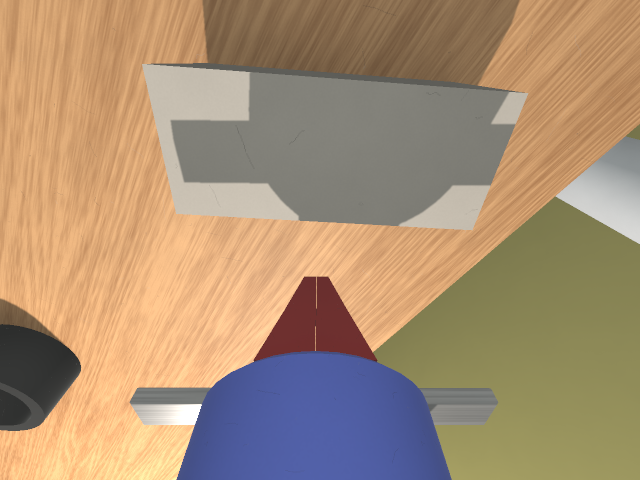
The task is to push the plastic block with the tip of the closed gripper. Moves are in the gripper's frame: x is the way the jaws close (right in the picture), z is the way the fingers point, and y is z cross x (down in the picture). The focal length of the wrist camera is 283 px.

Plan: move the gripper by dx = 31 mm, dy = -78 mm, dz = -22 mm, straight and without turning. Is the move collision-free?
Yes.

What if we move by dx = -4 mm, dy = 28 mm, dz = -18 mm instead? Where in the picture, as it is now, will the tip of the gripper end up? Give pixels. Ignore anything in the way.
(308, 344)

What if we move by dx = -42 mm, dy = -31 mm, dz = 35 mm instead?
(249, 210)
